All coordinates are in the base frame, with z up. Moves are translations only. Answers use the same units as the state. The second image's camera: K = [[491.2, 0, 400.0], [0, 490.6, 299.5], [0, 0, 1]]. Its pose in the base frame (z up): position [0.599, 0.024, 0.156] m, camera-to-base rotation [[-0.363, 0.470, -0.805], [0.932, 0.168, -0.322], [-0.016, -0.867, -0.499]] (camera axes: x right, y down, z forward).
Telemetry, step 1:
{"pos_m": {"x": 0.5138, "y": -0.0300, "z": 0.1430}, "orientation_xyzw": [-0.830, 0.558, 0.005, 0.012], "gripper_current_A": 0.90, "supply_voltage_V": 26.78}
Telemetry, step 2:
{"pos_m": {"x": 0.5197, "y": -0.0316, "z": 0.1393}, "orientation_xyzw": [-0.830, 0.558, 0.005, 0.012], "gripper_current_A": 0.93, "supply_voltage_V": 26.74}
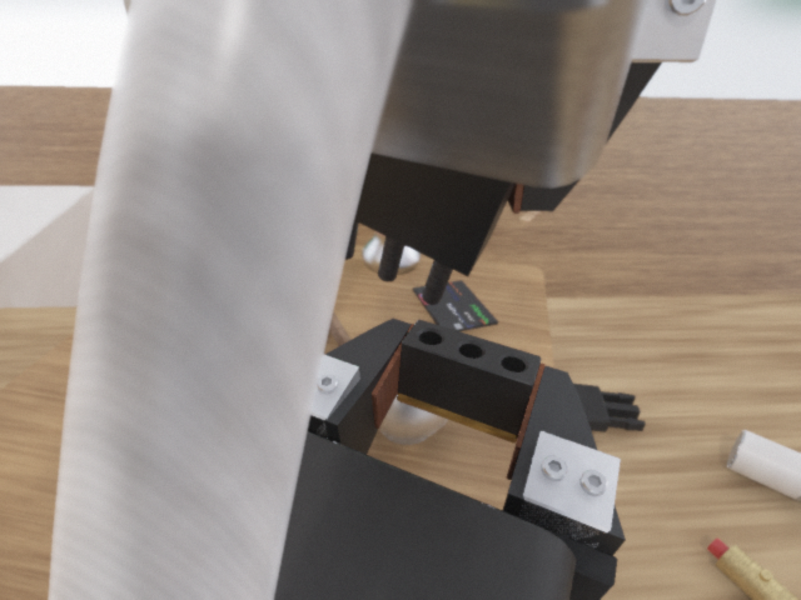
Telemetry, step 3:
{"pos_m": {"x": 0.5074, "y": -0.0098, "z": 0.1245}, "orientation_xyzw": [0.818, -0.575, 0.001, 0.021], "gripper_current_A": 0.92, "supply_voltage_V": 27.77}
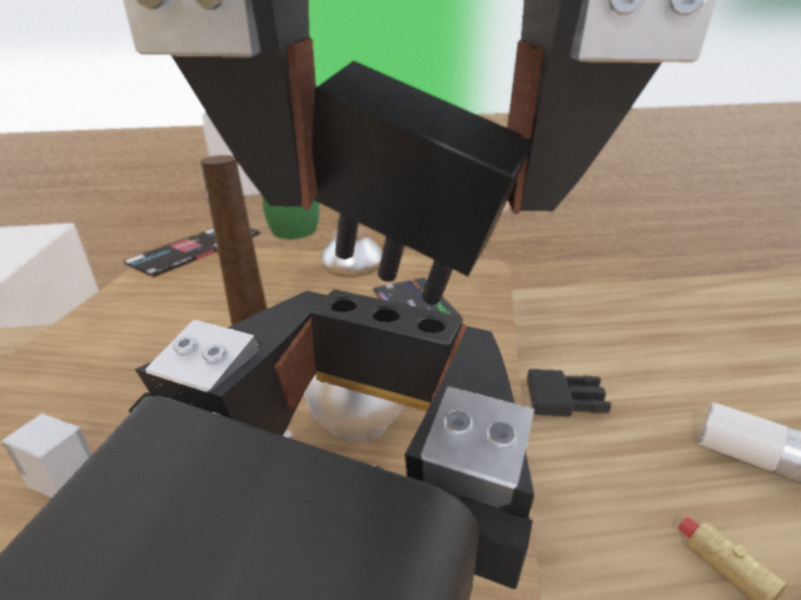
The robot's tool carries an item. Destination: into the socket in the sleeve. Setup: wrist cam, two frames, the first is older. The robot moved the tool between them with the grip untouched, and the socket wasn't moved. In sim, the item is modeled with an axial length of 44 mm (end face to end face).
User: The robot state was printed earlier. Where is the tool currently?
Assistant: {"x": 0.5074, "y": -0.0098, "z": 0.1245}
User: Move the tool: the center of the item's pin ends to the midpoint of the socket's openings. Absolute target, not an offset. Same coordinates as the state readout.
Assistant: {"x": 0.5076, "y": -0.0104, "z": 0.1134}
